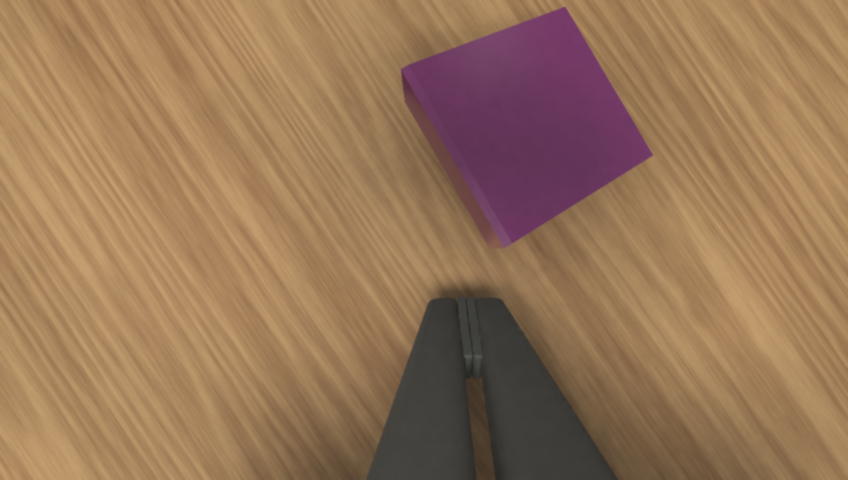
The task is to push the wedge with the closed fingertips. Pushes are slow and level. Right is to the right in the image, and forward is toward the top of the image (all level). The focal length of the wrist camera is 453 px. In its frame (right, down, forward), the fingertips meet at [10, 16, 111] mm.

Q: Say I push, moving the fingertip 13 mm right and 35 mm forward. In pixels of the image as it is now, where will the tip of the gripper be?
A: [518, 165]

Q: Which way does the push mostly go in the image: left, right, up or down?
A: up

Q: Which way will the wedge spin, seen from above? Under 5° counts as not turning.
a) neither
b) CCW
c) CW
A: b

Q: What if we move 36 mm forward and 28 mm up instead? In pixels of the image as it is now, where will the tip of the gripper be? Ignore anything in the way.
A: [478, 127]

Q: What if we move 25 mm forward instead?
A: [464, 203]
